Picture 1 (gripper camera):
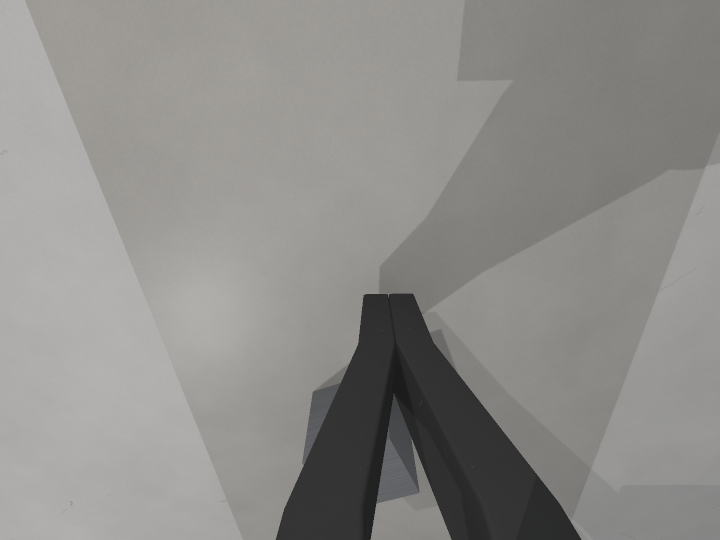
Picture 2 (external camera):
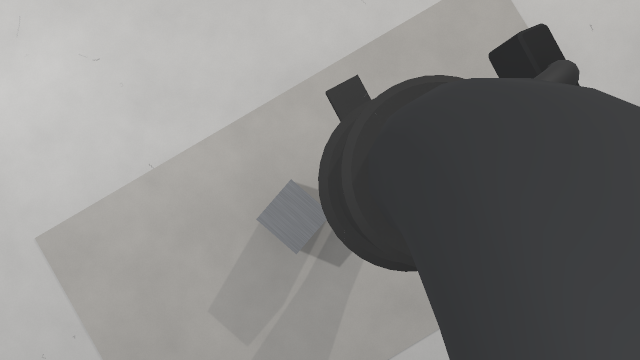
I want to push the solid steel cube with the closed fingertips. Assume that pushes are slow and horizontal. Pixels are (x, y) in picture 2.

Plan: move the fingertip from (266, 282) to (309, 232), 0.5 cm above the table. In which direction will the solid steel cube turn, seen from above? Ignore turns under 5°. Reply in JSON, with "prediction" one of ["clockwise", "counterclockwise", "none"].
{"prediction": "counterclockwise"}
